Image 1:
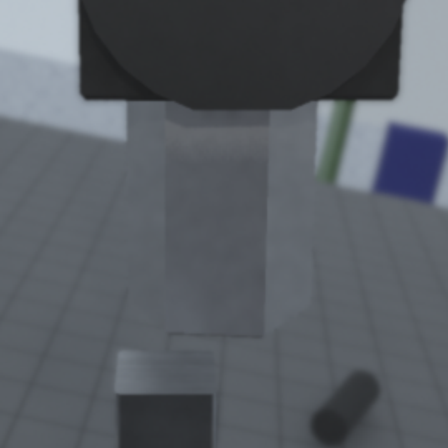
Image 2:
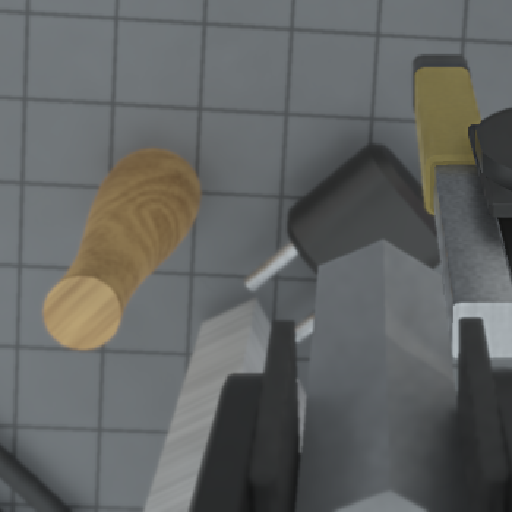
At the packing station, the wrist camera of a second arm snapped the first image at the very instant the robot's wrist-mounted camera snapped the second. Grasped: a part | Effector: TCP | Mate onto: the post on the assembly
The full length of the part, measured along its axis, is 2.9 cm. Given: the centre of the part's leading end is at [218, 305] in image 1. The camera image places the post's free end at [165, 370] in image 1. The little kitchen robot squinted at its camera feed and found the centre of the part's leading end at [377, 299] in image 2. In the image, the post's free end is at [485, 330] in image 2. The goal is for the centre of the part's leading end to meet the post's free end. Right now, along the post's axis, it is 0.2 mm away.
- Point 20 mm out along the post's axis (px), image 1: [165, 59]
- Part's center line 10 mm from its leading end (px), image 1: [220, 174]
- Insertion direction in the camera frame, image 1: [0.00, 0.97, 0.23]
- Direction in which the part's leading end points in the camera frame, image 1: [0.00, 0.97, 0.23]
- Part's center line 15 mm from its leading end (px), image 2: [378, 415]
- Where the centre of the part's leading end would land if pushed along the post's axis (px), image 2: [377, 298]
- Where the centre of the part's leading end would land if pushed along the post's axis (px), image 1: [218, 307]

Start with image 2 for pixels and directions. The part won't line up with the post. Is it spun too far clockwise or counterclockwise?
It's spun 6° too far clockwise.

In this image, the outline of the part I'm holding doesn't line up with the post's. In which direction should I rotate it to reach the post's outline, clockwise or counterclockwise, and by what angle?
Counterclockwise, 6°.

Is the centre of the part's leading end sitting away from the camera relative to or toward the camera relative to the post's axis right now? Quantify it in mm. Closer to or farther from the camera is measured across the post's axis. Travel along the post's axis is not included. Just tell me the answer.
4.8 mm toward

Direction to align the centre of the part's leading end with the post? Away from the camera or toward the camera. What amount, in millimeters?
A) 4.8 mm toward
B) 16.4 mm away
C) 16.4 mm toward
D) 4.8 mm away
D
